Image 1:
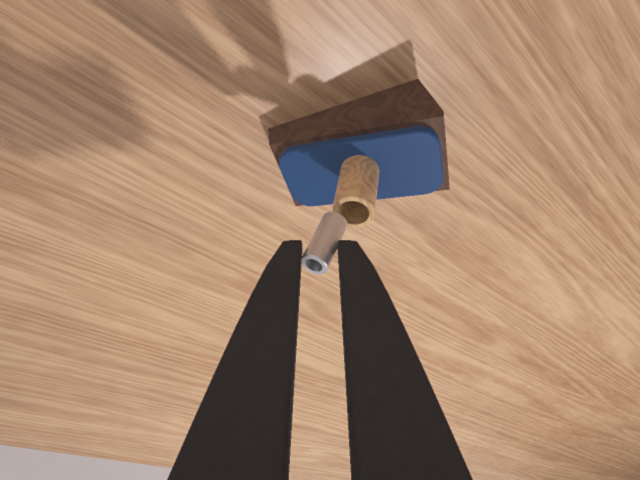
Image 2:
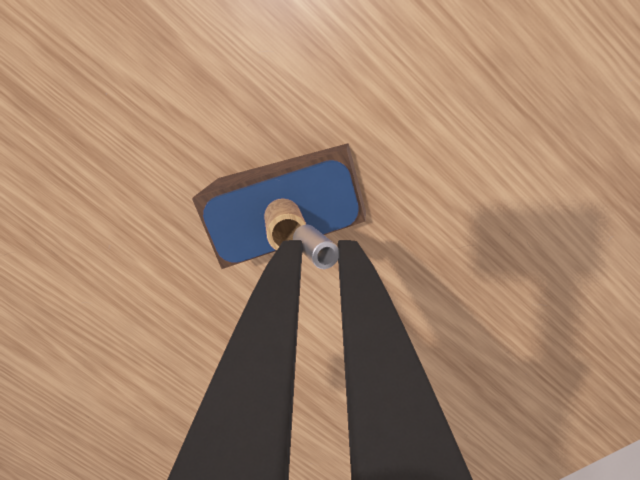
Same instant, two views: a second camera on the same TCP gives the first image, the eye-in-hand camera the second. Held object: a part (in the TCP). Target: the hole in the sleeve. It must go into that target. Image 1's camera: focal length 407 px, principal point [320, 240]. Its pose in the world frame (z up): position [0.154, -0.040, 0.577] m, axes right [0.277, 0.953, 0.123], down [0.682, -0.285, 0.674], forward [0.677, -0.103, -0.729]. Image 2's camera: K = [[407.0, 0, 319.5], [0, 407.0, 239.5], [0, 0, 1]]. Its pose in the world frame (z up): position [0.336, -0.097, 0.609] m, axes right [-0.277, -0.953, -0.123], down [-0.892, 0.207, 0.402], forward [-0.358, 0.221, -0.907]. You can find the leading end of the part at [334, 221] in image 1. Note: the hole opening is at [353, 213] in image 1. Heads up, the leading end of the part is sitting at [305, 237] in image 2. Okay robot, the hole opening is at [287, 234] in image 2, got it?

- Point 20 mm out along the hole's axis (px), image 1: [348, 245]
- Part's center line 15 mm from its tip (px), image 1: [323, 245]
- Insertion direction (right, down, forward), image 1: [0.16, -0.73, 0.67]
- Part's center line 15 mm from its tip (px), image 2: [316, 247]
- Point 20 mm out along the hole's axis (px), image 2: [291, 248]
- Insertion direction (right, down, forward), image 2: [-0.16, -0.32, 0.93]
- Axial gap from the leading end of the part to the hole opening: 7 mm
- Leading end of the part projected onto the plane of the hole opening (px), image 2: [303, 232]
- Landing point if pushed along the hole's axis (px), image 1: [336, 211]
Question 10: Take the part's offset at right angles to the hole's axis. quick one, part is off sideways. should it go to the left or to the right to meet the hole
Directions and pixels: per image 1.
to the right
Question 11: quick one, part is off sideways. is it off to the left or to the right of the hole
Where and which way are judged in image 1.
to the left
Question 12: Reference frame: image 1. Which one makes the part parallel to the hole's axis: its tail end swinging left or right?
Right
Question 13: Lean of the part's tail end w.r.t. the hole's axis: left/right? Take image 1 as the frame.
Left
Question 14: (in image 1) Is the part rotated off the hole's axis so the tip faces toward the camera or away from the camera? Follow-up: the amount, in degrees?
2° toward
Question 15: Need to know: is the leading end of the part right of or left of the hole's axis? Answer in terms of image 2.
Right
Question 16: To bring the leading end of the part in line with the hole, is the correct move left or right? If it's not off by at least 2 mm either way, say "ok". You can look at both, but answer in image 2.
Left
